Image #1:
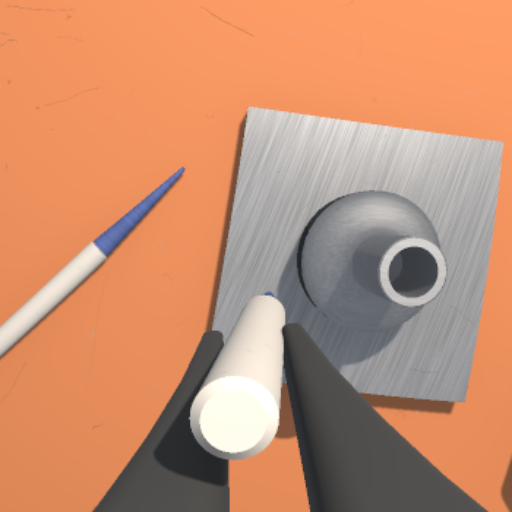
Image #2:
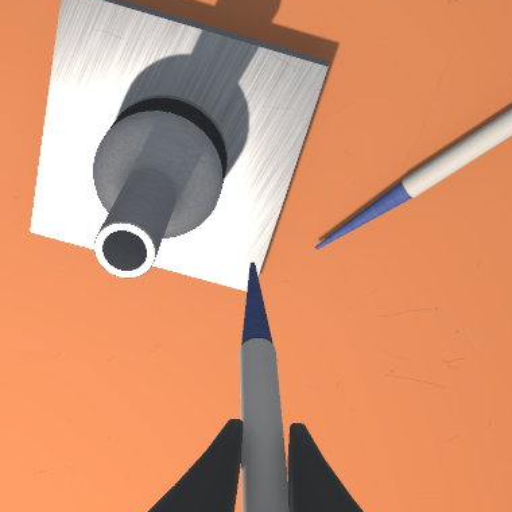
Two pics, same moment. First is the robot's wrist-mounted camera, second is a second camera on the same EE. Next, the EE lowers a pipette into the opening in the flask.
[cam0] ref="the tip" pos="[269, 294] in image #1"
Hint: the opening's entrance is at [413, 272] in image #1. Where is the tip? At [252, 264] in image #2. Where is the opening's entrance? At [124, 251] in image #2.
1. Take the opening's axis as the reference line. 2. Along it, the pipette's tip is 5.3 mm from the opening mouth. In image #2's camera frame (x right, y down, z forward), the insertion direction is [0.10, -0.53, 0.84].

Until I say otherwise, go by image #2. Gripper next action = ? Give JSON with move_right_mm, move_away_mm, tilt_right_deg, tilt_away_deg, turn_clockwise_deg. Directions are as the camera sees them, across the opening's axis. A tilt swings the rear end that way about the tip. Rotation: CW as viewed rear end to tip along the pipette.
{"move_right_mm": -33.6, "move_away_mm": 9.5, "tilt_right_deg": -4, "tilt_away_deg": 1, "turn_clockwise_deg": 0}

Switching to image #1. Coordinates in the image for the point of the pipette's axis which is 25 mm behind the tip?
[266, 306]

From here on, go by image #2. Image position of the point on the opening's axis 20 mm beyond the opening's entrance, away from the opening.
[108, 287]

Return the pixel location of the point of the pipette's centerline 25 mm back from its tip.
[255, 314]

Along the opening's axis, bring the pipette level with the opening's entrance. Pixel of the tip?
[253, 255]

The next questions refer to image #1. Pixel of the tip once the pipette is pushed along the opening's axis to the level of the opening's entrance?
[268, 292]

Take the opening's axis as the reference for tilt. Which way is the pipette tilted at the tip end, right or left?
Right
